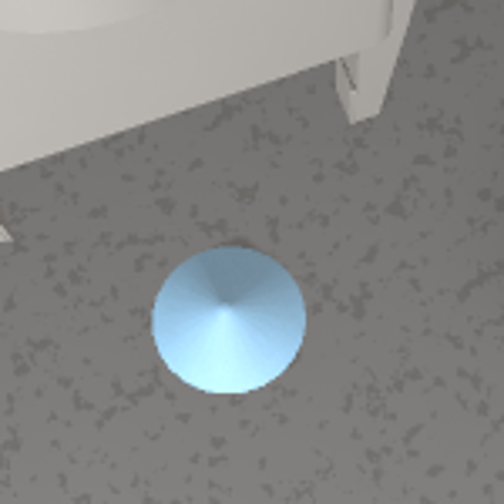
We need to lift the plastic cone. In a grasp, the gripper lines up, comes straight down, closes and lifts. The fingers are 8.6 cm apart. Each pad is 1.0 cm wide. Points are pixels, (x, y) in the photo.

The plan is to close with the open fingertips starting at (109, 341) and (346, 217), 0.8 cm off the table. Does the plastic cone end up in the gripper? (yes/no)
no
